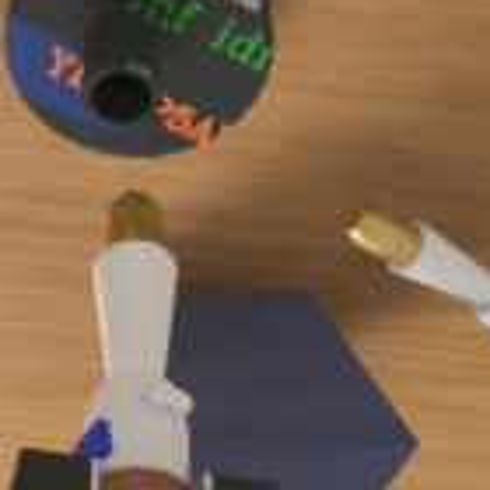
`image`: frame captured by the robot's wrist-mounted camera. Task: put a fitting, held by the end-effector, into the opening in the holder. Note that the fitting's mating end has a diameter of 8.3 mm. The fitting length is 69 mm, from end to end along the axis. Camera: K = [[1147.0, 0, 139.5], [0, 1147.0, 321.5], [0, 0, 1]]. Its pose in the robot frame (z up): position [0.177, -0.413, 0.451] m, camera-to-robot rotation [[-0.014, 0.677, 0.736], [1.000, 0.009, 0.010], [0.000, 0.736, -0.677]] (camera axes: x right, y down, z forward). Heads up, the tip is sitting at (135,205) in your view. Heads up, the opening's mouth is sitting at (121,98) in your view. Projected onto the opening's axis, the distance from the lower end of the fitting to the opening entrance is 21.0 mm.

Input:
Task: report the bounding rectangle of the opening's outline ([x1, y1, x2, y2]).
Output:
[90, 72, 152, 123]

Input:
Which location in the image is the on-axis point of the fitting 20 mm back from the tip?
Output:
(135,306)

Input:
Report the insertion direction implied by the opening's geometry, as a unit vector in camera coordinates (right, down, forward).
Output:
[0.00, -0.74, 0.68]

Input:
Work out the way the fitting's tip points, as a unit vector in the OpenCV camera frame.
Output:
[0.00, -0.72, 0.70]

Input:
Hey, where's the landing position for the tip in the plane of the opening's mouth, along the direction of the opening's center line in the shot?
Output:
(135,114)

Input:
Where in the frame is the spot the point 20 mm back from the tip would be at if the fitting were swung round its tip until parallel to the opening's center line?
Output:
(134,309)

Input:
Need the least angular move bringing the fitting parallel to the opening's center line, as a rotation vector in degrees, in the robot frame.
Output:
[0, 2, 0]

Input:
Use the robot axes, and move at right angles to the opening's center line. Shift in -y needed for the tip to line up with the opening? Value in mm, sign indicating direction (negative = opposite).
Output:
2.1

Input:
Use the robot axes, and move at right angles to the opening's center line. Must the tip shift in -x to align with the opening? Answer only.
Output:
Yes

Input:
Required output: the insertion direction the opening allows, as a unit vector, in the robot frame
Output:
[0.00, 0.00, -1.00]

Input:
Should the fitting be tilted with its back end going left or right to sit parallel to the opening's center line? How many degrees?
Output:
0 deg

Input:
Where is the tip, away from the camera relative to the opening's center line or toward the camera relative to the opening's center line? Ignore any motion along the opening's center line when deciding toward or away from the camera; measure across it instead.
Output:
Away

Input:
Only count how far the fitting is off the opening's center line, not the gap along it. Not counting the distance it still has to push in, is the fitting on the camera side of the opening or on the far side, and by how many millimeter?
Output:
On the far side, 3.0 mm.

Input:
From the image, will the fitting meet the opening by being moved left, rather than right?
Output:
Yes

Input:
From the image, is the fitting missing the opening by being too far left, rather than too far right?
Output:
No

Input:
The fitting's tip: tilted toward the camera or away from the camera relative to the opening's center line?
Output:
Away

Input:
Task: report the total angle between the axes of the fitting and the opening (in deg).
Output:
2
